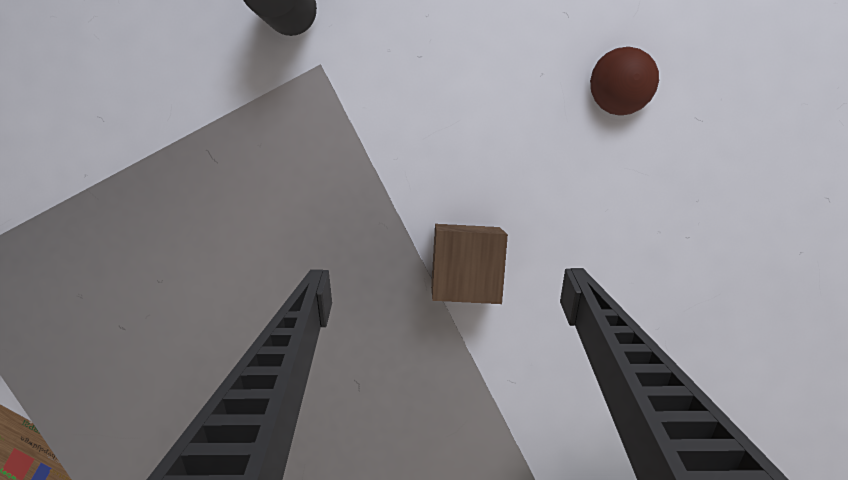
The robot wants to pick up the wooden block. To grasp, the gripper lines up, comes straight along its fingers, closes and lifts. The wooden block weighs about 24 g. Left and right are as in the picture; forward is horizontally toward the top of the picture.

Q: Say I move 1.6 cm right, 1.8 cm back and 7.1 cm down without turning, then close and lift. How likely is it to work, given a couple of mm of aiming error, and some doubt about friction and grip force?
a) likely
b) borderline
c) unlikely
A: c

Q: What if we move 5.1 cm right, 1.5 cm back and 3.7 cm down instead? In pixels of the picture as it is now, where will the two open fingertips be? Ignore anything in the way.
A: (457, 297) and (649, 296)
